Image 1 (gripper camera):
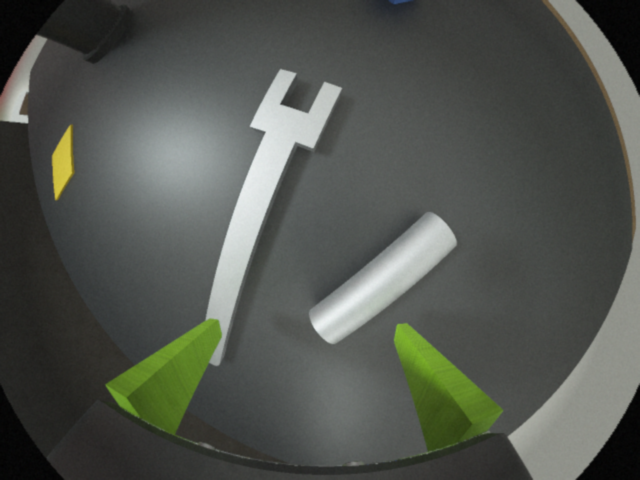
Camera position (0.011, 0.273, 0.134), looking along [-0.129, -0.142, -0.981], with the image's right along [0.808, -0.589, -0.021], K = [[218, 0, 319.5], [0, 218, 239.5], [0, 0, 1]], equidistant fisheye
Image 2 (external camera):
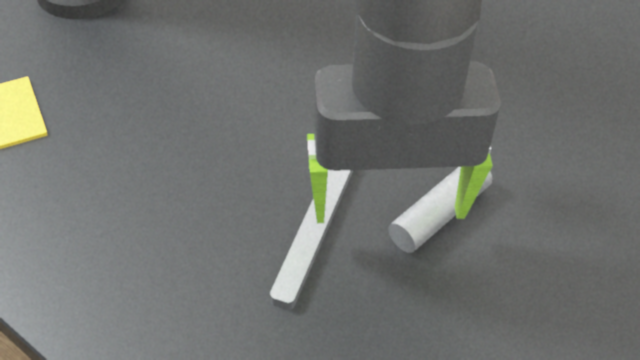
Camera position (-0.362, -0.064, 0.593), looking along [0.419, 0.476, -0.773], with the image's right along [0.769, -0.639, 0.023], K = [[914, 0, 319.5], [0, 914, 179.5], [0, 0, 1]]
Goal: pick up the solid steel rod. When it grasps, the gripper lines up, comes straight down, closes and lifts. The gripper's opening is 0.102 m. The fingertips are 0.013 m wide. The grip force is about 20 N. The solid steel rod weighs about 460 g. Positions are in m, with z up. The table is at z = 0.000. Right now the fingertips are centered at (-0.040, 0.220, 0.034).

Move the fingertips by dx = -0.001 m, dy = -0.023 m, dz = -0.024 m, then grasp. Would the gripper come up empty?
Yes
